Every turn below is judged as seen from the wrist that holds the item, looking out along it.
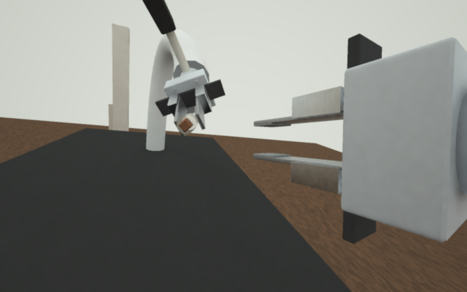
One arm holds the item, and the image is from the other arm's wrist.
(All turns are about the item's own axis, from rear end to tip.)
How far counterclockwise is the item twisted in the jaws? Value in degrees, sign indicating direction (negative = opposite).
-22
